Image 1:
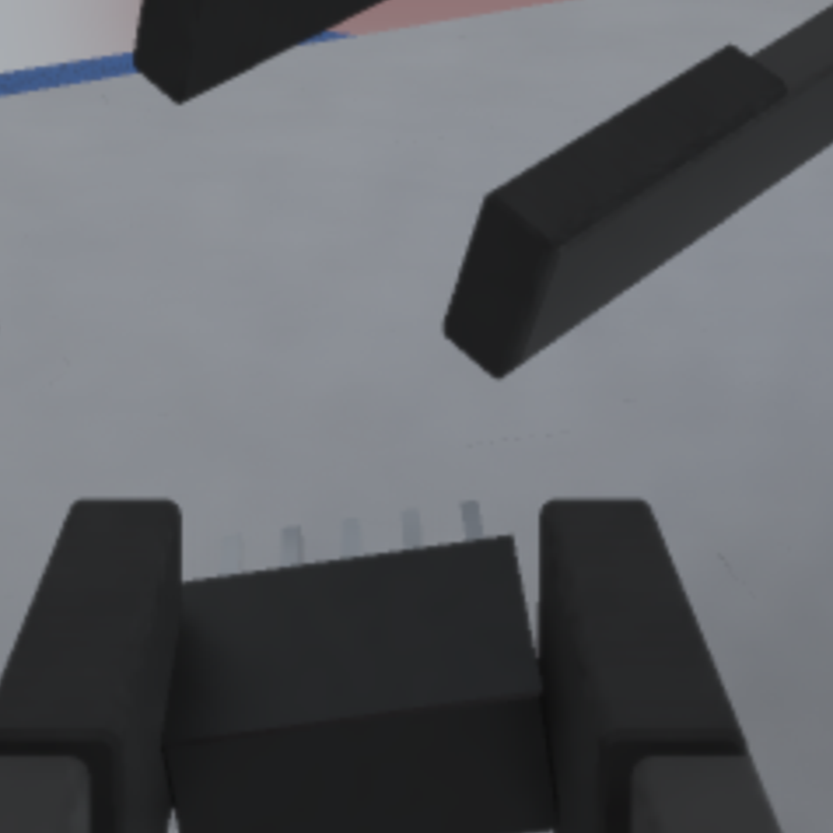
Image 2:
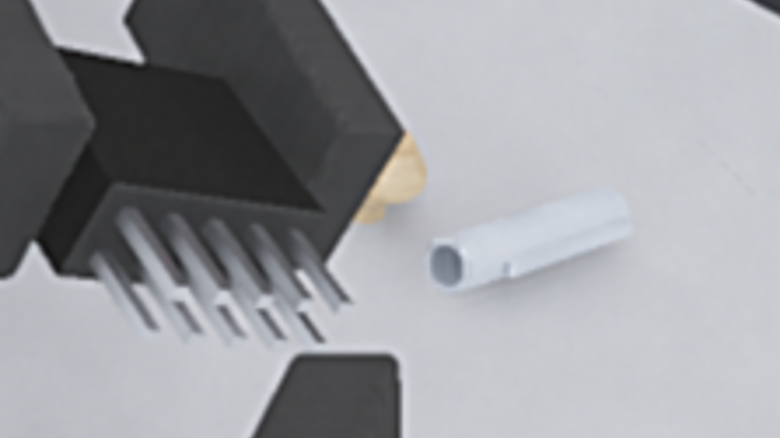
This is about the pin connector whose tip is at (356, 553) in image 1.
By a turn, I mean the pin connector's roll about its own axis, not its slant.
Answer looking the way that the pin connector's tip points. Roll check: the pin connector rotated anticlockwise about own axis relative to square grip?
Yes

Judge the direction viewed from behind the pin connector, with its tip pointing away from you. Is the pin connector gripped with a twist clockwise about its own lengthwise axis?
No
